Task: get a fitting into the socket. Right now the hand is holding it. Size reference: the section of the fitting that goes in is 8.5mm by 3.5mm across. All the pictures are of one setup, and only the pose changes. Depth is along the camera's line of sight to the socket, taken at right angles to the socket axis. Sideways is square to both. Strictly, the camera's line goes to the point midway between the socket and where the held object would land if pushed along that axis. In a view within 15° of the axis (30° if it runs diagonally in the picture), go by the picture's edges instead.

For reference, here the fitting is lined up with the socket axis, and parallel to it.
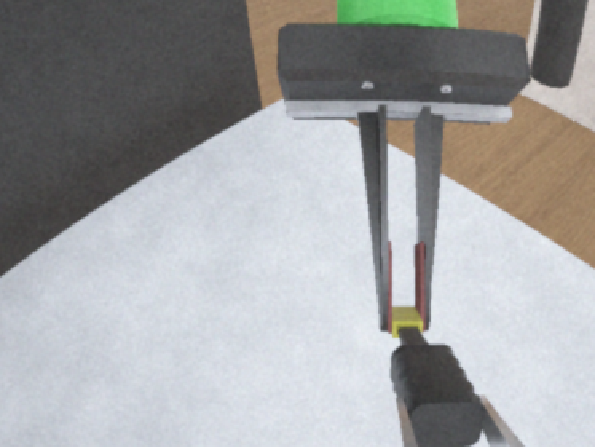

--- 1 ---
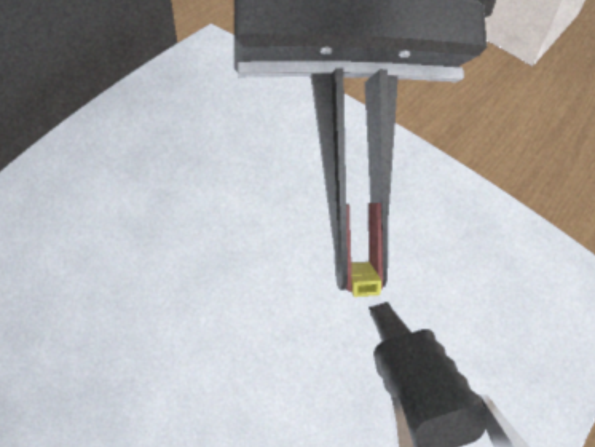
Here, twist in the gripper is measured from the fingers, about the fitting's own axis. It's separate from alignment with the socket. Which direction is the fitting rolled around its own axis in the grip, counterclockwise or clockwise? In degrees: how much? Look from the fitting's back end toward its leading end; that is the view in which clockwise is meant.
Counterclockwise, 12°

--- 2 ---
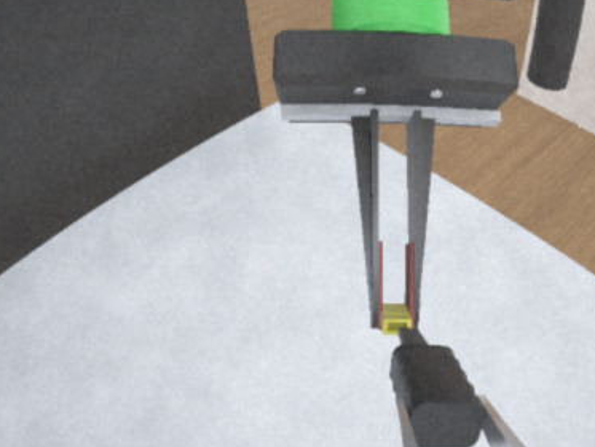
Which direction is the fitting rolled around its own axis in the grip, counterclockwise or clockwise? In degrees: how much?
Clockwise, 4°

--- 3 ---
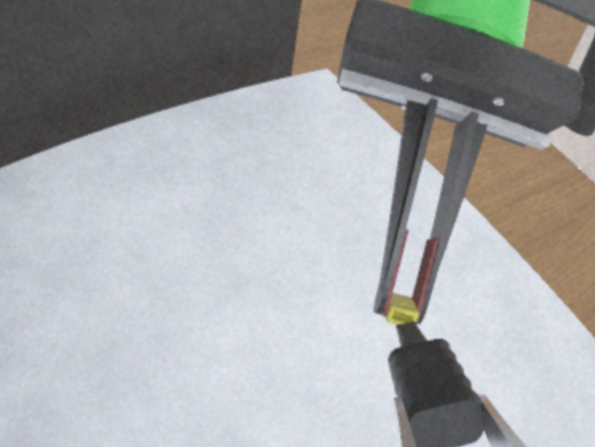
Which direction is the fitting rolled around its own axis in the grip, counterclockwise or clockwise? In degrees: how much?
Counterclockwise, 13°

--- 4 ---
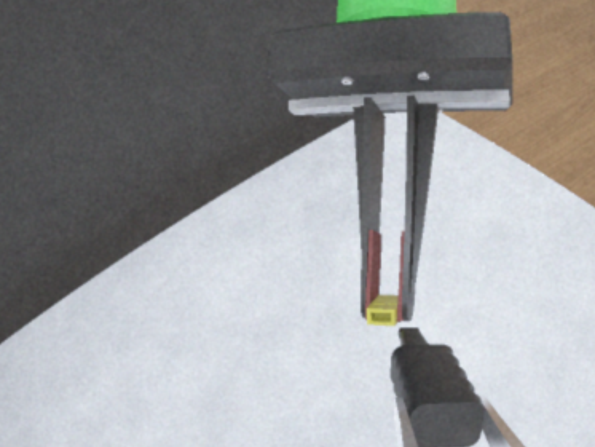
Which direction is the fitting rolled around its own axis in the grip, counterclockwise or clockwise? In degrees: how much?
0°
